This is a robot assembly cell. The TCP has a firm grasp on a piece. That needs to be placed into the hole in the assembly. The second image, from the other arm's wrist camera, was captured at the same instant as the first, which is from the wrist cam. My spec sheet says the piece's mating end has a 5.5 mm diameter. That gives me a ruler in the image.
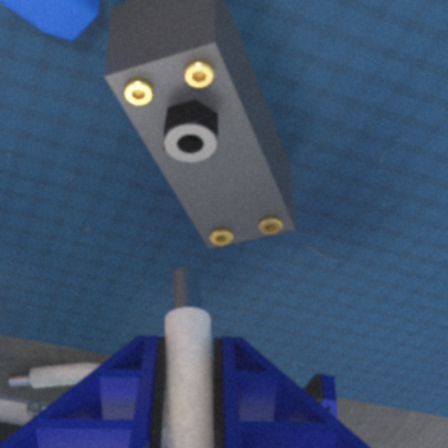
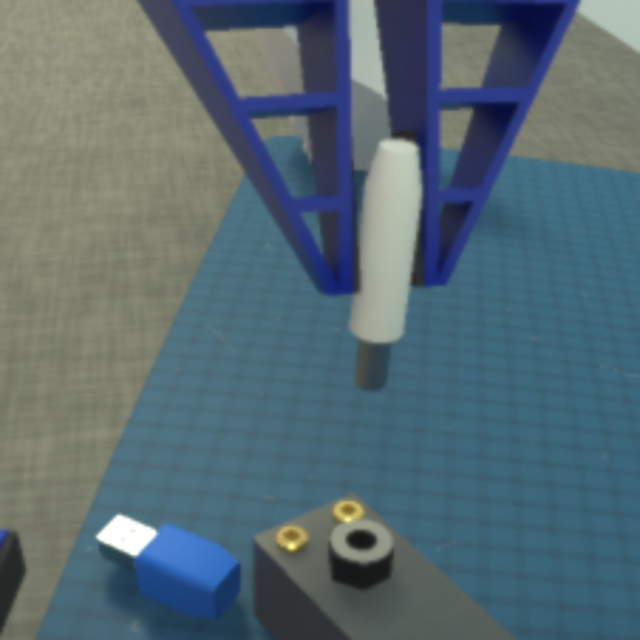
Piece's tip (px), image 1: (186,271)
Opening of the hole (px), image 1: (190,143)
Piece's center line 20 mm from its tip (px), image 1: (188,361)
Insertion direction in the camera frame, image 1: [0.01, -0.86, 0.52]
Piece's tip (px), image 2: (369,385)
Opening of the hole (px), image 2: (361,540)
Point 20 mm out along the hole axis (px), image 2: (368,455)
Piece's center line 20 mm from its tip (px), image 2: (382,279)
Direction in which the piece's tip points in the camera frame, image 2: [-0.09, 0.75, 0.65]
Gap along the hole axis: 34.5 mm
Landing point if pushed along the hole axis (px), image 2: (357,538)
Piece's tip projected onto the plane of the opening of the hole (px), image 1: (187,141)
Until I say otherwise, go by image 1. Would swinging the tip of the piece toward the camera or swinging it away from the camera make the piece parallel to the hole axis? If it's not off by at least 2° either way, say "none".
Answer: none
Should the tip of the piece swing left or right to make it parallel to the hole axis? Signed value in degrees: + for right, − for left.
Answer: 2.0
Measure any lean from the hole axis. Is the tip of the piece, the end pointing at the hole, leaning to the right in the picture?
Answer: No
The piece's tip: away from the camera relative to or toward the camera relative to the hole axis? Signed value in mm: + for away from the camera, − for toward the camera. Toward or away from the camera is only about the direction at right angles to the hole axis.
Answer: -0.6
